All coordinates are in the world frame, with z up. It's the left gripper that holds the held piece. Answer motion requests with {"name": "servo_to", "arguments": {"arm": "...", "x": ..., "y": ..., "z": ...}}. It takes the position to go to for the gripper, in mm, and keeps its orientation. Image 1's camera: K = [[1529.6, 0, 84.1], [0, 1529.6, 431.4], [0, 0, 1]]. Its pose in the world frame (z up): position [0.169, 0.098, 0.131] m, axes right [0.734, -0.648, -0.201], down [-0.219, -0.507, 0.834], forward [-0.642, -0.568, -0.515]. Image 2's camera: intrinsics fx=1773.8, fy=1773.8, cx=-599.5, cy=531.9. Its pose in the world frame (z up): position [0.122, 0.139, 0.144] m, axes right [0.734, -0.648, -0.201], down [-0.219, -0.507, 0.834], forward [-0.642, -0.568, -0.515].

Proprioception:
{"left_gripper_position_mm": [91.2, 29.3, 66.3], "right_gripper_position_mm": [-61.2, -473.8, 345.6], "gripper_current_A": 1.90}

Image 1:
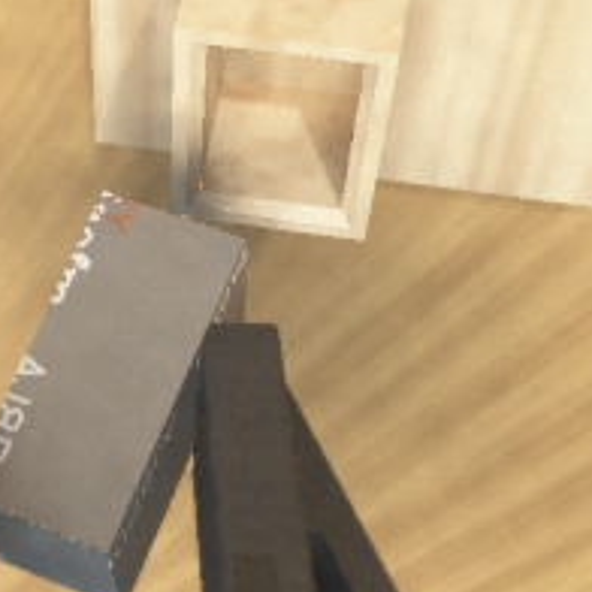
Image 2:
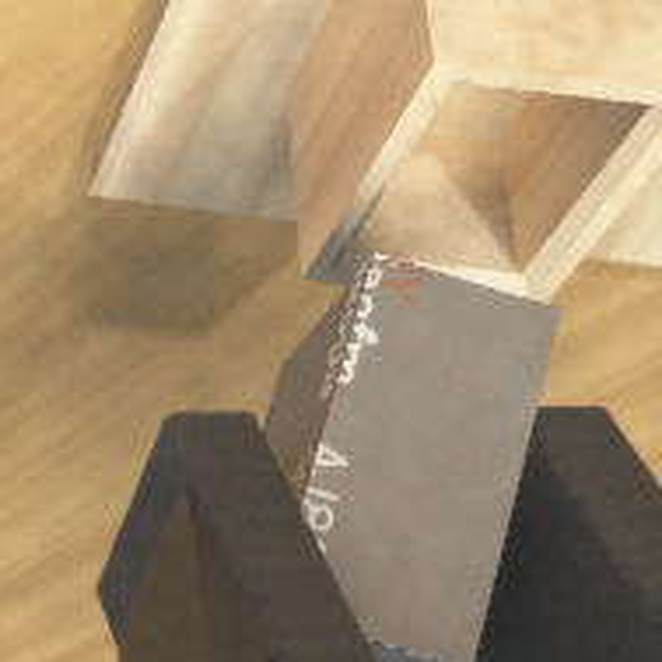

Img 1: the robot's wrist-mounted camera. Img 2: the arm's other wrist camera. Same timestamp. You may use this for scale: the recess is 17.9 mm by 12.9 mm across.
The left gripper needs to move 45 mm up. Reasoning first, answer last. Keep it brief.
Now at [91.2, 29.3, 66.3]
Move by [0.0, 0.0, 45.0]
x: 91.2 + 0.0 = 91.2
y: 29.3 + 0.0 = 29.3
z: 66.3 + 45.0 = 111.3
=> {"name": "servo_to", "arguments": {"arm": "left", "x": 91.2, "y": 29.3, "z": 111.3}}

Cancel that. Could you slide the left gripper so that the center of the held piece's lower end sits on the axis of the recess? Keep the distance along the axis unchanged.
{"name": "servo_to", "arguments": {"arm": "left", "x": 96.8, "y": 26.5, "z": 66.3}}
